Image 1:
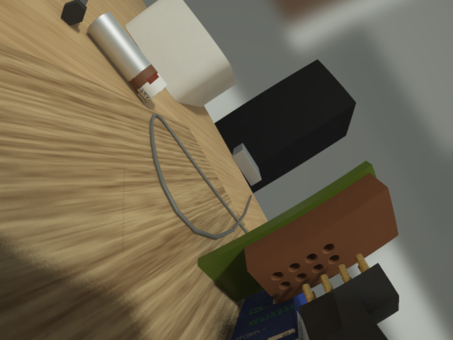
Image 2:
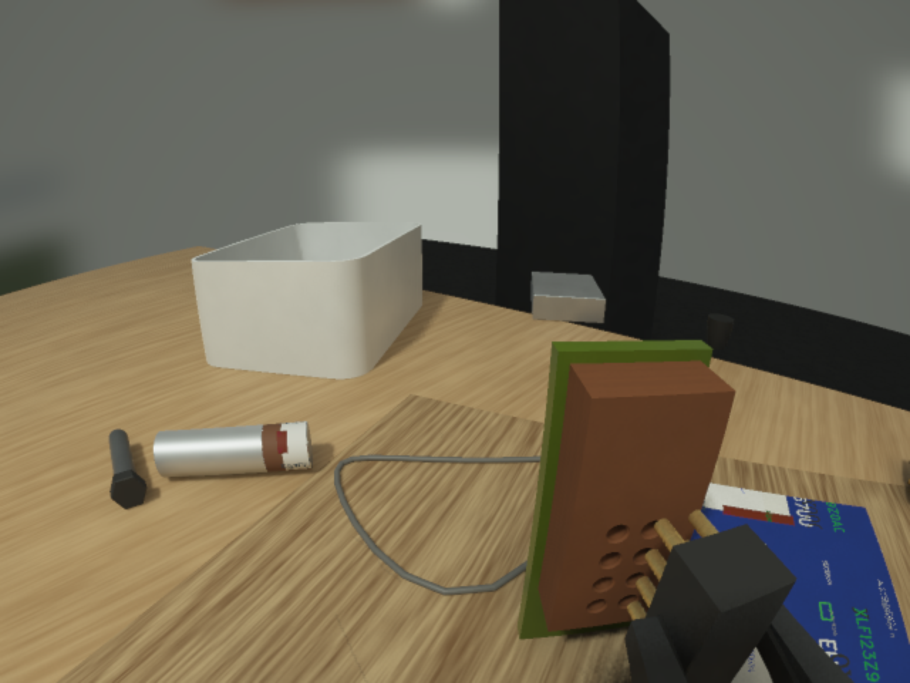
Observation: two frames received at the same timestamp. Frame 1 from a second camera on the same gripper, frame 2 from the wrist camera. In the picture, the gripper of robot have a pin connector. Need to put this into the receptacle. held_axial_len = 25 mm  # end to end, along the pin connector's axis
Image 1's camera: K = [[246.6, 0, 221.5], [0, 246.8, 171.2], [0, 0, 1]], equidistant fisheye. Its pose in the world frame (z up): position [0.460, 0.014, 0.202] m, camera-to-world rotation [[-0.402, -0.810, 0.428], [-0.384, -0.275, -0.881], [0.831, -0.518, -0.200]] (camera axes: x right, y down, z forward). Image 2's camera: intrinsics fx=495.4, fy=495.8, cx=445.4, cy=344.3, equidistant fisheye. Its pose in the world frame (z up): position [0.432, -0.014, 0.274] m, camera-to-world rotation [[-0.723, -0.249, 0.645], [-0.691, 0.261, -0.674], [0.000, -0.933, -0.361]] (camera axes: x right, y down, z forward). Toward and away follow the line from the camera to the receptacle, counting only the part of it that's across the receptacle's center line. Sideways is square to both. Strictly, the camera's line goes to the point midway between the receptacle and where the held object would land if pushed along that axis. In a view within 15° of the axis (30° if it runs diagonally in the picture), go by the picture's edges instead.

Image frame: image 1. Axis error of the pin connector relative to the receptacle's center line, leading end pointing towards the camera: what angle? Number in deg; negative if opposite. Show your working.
Leading end at (334, 275)
10 mm back along its center line: (343, 295)
If it were straight, that would be at (342, 293)
The difference has a component of 1.7 px further from the camera
At about 1.29 px/mm, that's 1.7 / 1.29 = 1.3 mm
Its tail end leans asin(1.3 / 10) = 7° that way, so its leading end points nearer to the camera
So: 7
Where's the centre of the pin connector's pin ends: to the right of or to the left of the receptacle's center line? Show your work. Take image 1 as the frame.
Leading end at (334, 275), receptacle at (306, 268)
Gap along the axis ≈ 7.5 mm
Pushed straight in, it lands at (327, 263)
Its miss has a component of 21.8 px to the right
Scale that way ≈ 2.36 px/mm
Offset = 21.8 / 2.36 = 9.2 mm
So: Right
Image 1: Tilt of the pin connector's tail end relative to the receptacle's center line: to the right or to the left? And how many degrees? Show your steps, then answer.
Leading end at (334, 275)
10 mm back along its center line: (343, 295)
If it were straight, that would be at (342, 293)
The difference has a component of 0.3 px to the right
At about 2.62 px/mm, that's 0.3 / 2.62 = 0.1 mm
Its tail end leans asin(0.1 / 10) = 1° that way, so its leading end points to the left
So: 1 degree right
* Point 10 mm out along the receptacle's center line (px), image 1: (313, 285)
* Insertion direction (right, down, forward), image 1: [-0.02, -0.39, 0.92]
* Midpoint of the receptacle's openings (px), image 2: (623, 570)
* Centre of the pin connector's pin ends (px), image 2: (663, 564)
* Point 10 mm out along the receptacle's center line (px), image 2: (637, 603)
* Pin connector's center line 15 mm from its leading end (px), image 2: (698, 615)
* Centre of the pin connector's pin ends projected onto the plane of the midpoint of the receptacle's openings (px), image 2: (650, 540)
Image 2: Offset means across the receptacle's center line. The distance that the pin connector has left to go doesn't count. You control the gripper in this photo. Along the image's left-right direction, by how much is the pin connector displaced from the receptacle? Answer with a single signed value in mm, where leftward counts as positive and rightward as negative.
-8.2 mm
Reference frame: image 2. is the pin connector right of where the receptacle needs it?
yes
